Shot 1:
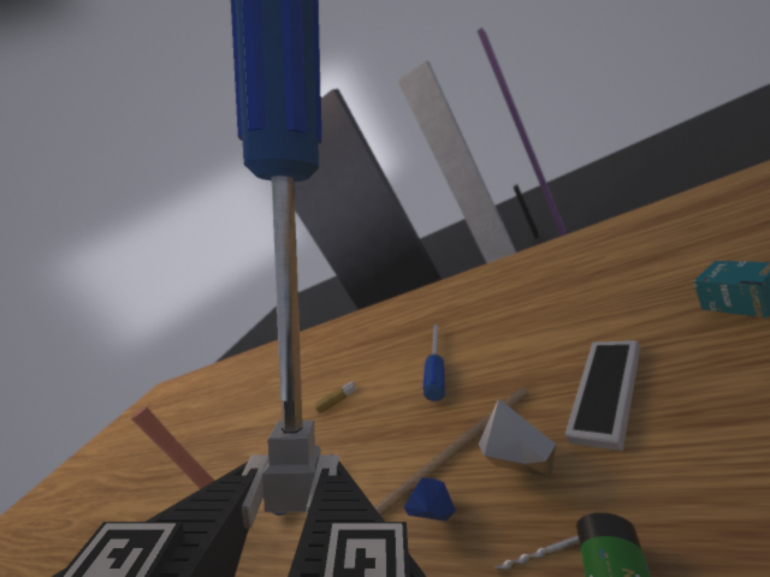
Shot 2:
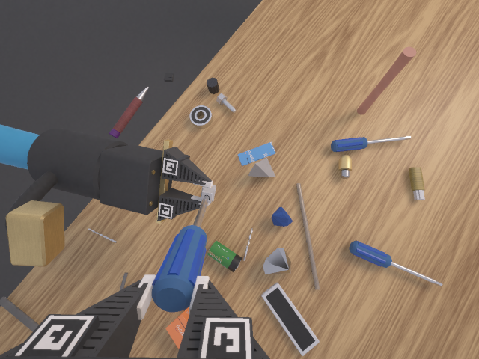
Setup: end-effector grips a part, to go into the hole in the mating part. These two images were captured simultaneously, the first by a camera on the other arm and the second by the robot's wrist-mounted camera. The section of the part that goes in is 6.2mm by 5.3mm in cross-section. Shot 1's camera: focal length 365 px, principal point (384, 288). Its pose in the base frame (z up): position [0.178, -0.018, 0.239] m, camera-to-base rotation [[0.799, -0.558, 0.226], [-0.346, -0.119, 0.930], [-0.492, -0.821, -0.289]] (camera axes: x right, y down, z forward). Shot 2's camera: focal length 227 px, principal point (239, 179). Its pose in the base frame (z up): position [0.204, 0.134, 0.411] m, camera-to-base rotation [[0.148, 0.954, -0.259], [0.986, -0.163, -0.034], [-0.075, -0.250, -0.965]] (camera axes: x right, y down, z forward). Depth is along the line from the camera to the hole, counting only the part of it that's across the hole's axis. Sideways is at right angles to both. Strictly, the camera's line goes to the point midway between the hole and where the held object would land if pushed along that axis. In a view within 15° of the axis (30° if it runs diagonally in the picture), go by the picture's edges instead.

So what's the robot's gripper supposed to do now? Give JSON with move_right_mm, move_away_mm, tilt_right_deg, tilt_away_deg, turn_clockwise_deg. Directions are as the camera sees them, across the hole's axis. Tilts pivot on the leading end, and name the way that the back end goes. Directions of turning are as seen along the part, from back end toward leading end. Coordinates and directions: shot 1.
{"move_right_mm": -0.1, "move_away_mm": 0.1, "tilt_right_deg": 0, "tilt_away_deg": 0, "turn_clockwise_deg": 0}
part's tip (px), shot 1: (292, 428)
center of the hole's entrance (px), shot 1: (292, 428)
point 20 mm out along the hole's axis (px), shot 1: (289, 365)
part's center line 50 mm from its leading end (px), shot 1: (286, 263)
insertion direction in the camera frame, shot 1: [0.00, 0.99, 0.13]
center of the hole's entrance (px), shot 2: (206, 197)
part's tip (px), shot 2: (206, 198)
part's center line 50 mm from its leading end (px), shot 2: (198, 220)
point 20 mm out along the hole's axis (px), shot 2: (203, 205)
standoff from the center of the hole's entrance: 0 mm
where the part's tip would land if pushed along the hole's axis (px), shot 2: (206, 197)
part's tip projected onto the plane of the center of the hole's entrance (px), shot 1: (292, 428)
